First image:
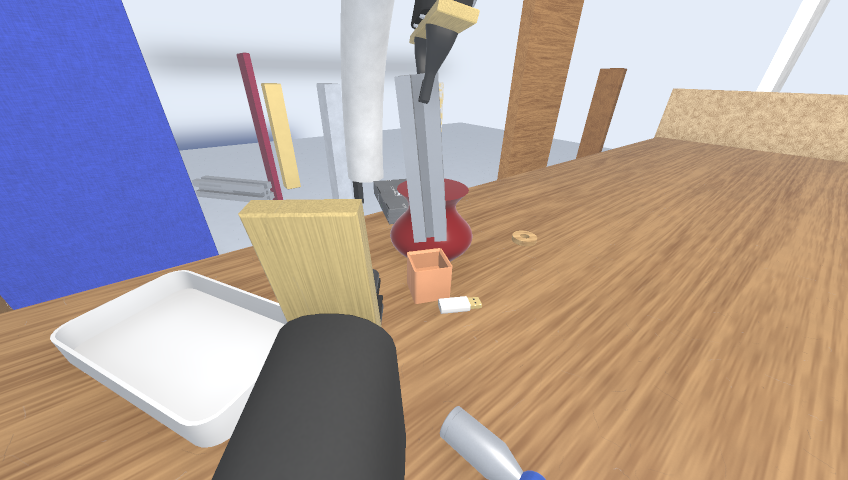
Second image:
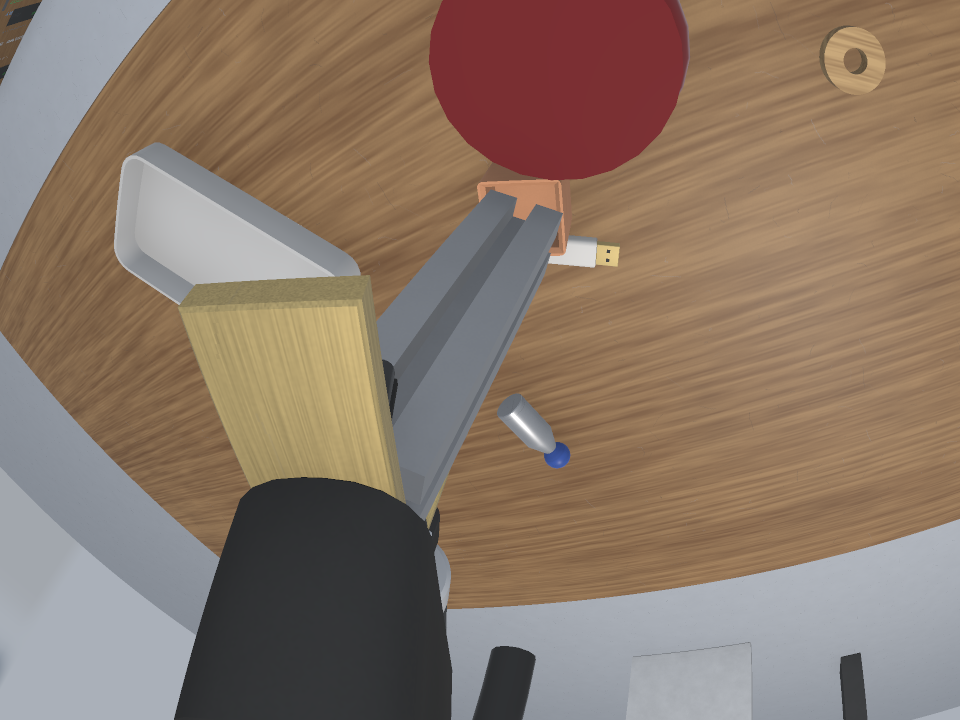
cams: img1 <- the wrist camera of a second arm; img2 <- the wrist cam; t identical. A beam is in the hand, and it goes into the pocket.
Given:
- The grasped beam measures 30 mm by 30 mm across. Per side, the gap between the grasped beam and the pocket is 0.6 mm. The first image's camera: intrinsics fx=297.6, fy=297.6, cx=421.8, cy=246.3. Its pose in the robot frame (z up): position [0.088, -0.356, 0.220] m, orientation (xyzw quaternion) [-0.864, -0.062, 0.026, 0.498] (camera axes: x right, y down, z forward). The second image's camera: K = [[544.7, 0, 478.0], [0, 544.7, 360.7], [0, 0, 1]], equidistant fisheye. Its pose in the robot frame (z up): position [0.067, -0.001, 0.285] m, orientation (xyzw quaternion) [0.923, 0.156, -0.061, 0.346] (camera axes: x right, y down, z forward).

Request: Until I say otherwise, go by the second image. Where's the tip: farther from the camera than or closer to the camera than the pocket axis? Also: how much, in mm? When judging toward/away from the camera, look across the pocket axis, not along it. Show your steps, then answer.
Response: The second image: tip at (518, 233), pocket at (522, 219)
The first image: tip at (431, 233), pocket at (428, 259)
Let g be the gap along the axis, d the offset away from the second image's camera, and s the offset to the right in the second image
s ≈ 0.6 mm
In the second image it looks 5.9 mm out along the axis: 0.43 g + 0.9 d = 5.9
In the first image it looks 24.6 mm out along the axis: 0.84 g - 0.53 d - 0.07 s = 24.6
Solving: g = 25.7 mm, d = -5.7 mm
=> 5.7 mm closer
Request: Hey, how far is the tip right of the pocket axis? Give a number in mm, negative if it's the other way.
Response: 0.6
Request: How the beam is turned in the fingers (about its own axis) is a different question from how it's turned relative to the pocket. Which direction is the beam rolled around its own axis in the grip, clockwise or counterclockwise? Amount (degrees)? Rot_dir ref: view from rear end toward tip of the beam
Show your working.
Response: Across its tip, its midline runs from (483, 221) to (553, 245)
Square in the fingers, that would run from (483, 228) to (554, 238)
So it's rolled about 12° clockwise
=> 12 deg clockwise
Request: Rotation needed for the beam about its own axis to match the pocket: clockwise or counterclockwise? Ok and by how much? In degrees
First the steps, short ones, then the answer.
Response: Across its tip, its midline runs from (483, 221) to (553, 245)
Matched to the pocket, that would run from (483, 232) to (554, 234)
So it's rolled about 19° clockwise
=> 19 deg counterclockwise
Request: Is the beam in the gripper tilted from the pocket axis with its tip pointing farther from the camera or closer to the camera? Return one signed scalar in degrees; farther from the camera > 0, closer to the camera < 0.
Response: -2
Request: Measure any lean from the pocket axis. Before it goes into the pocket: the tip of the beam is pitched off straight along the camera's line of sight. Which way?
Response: Toward the lens
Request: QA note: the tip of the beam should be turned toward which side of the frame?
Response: Left
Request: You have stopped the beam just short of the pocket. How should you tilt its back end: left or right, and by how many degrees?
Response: Right, 6°
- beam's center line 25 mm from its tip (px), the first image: (429, 210)
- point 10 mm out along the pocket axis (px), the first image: (429, 250)
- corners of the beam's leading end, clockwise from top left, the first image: (416, 227), (446, 225), (446, 240), (414, 242)
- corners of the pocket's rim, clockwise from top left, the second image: (484, 188), (554, 186), (558, 249), (492, 250)
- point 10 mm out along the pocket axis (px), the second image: (518, 228)
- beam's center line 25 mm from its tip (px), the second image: (500, 261)
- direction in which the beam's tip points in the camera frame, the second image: [0.33, -0.60, 0.73]
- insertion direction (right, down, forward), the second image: [0.22, -0.62, 0.75]
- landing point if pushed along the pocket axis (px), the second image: (527, 209)
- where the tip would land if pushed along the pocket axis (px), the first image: (430, 256)
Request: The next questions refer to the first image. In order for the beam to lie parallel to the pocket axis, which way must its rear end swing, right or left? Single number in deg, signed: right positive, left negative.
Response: 6
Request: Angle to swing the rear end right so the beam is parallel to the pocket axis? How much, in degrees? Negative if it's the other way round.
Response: 6
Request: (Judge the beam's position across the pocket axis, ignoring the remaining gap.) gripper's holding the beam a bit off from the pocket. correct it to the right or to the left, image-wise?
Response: to the left
